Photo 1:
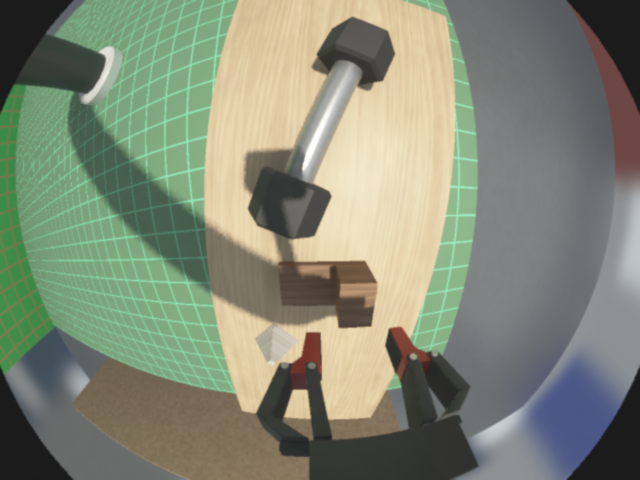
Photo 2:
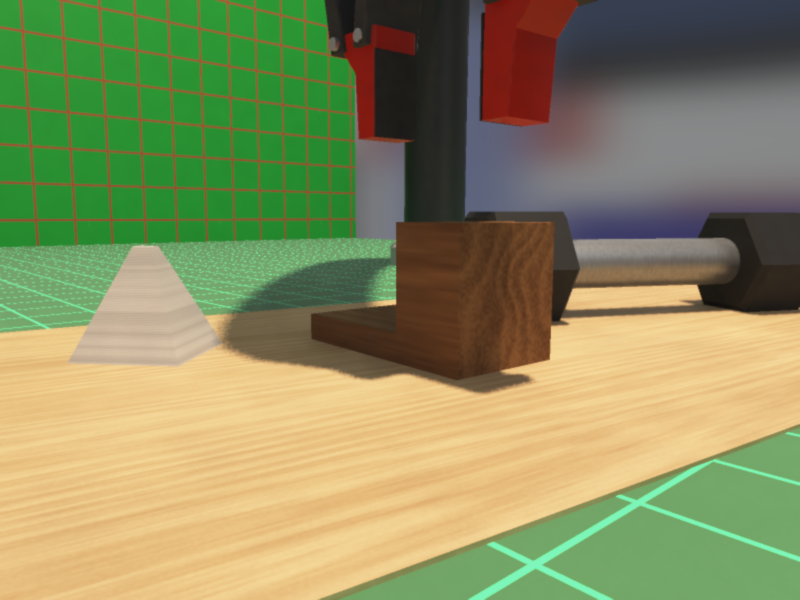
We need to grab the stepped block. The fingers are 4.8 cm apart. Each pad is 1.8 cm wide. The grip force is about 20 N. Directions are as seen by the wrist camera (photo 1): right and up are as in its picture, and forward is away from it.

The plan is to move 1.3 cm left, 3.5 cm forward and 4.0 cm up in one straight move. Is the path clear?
No
